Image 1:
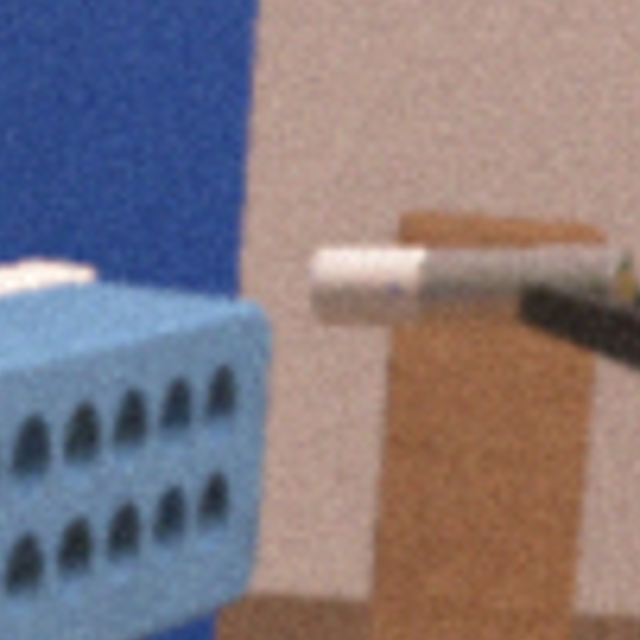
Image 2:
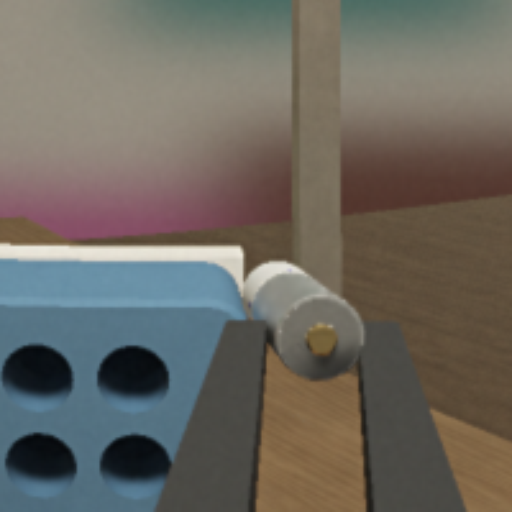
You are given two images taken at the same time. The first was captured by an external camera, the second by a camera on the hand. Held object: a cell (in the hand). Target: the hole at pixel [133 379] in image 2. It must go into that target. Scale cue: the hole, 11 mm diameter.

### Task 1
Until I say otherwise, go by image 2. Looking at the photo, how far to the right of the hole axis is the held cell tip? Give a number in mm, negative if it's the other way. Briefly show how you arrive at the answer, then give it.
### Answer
Leading end at (276, 296), hole at (133, 379)
Gap along the axis ≈ 4.9 mm
Pushed straight in, it lands at (274, 288)
Its miss has a component of 152.4 px right
Scale that way ≈ 6.62 px/mm
Offset = 152.4 / 6.62 = 23.0 mm
Answer: 23.0

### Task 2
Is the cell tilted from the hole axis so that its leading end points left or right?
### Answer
left

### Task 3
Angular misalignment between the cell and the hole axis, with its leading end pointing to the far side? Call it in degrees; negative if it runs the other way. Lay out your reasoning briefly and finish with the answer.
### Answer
Leading end at (276, 296)
30 mm back along its center line: (304, 323)
If it were straight, that would be at (298, 350)
The difference has a component of 25.8 px to the near side
At about 7.46 px/mm, that's 25.8 / 7.46 = 3.5 mm
Its rear end leans asin(3.5 / 30) = 7° that way, so its leading end points to the far side
Answer: 7

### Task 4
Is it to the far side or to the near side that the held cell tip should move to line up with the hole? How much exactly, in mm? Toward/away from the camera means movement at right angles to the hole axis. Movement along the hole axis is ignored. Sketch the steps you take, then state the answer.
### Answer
Image 2: leading end at (276, 296), hole at (133, 379)
Image 1: leading end at (321, 288), hole at (220, 404)
Let g be the gap along the axis, d the offset away from image 2's camera, and s the offset to the right in image 2
s ≈ 23.0 mm
In image 2 it looks -13.6 mm out along the axis: 0.29 g + 0.94 d - 0.18 s = -13.6
In image 1 it looks 11.8 mm out along the axis: 0.92 g + 0.11 d + 0.37 s = 11.8
Solving: g = 5.0 mm, d = -11.6 mm
Answer: far side, 11.6 mm
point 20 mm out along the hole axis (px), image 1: (356, 423)
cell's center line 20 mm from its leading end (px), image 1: (457, 287)
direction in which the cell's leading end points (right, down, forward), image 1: [-0.93, -0.03, 0.36]
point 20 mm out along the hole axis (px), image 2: (131, 421)
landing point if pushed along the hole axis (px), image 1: (288, 284)
